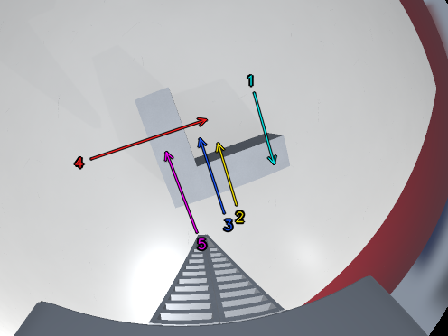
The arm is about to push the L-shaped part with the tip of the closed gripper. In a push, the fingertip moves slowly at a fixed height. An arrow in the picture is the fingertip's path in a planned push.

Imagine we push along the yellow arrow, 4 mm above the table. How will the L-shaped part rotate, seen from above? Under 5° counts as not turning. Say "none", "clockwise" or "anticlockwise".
anticlockwise
